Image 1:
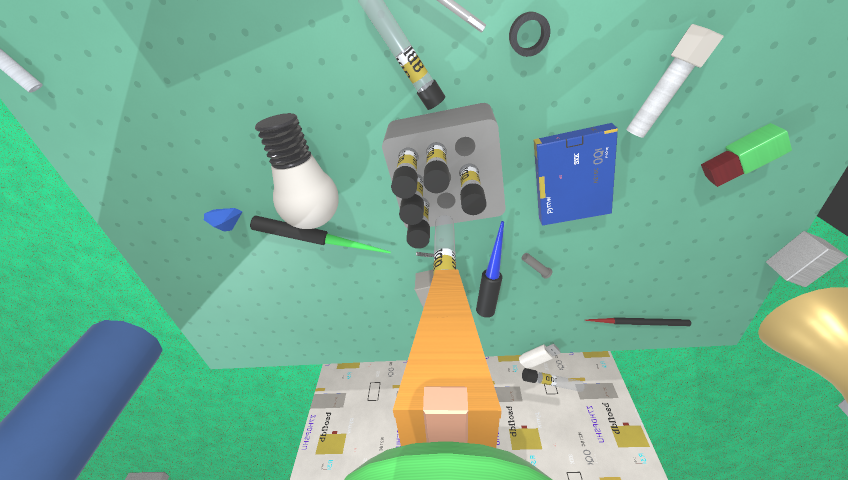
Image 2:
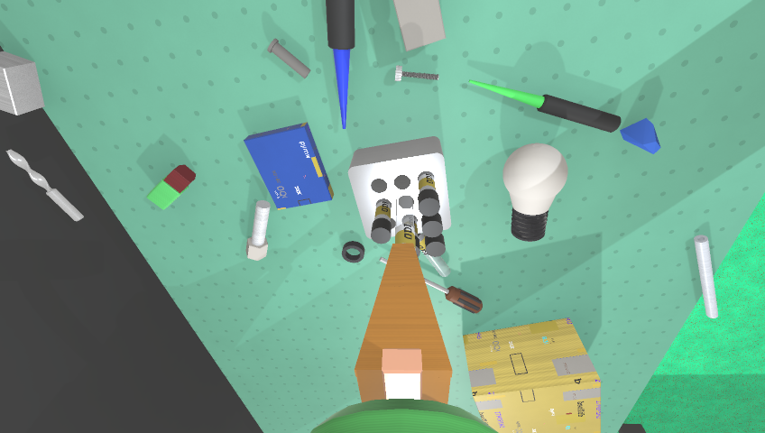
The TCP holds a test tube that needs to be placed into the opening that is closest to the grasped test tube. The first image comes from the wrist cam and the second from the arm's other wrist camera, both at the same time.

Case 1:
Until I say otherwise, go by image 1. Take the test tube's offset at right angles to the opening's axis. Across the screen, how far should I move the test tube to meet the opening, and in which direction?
1.5 mm to the right

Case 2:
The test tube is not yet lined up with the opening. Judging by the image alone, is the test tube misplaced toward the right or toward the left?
Toward the left
